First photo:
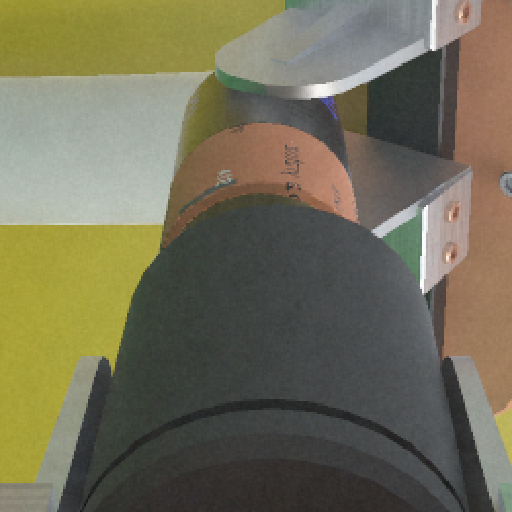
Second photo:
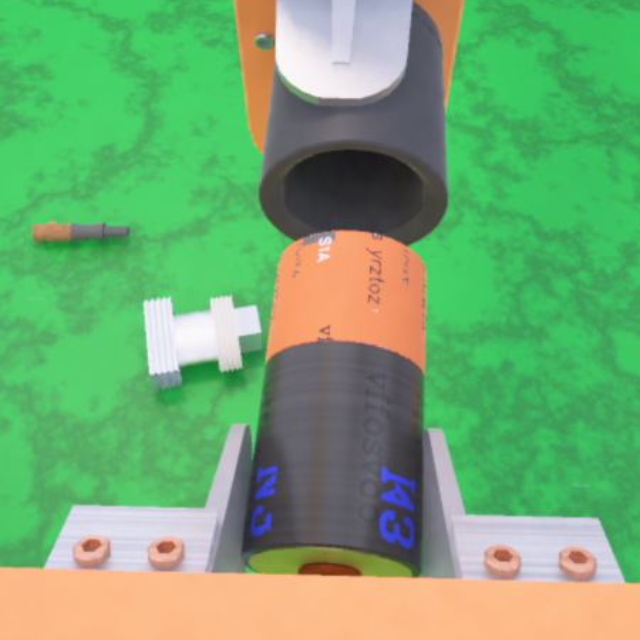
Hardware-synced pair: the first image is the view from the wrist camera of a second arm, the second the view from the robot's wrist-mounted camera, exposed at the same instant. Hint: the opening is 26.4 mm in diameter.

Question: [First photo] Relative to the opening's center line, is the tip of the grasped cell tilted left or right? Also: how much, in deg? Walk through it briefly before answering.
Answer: Tip at (261, 280)
50 mm back along its center line: (262, 132)
If it were straight, that would be at (269, 124)
The difference has a component of 6.6 px left
At about 6.18 px/mm, that's 6.6 / 6.18 = 1.1 mm
Its back end leans asin(1.1 / 50) = 1° that way, so its tip points right
Answer: Right, 1°

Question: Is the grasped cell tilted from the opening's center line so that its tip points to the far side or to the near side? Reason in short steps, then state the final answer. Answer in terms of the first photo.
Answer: Tip at (261, 280)
50 mm back along its center line: (262, 132)
If it were straight, that would be at (269, 124)
The difference has a component of 8.1 px to the far side
At about 5.72 px/mm, that's 8.1 / 5.72 = 1.4 mm
Its back end leans asin(1.4 / 50) = 2° that way, so its tip points to the near side
Answer: Near side

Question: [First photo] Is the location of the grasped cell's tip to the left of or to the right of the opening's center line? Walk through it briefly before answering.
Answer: Tip at (261, 280), opening at (278, 342)
Gap along the axis ≈ 12.9 mm
Pushed straight in, it lands at (258, 338)
Its miss has a component of 20.5 px left
Scale that way ≈ 8.9 px/mm
Offset = 20.5 / 8.9 = 2.3 mm
Answer: Left
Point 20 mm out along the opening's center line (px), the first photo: (280, 255)
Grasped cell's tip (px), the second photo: (352, 270)
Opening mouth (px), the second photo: (352, 204)
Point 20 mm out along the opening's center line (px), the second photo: (348, 298)
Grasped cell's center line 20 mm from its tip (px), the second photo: (344, 375)
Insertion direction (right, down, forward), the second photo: [0.05, -0.81, 0.58]
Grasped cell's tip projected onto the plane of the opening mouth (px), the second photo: (354, 211)

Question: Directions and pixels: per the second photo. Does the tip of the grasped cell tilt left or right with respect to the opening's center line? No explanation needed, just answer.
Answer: Right

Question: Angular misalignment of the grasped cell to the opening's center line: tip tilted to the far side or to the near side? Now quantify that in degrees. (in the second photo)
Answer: Near side, 1°

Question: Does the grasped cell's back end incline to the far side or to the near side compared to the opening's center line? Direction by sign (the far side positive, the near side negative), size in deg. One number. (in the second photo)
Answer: 1
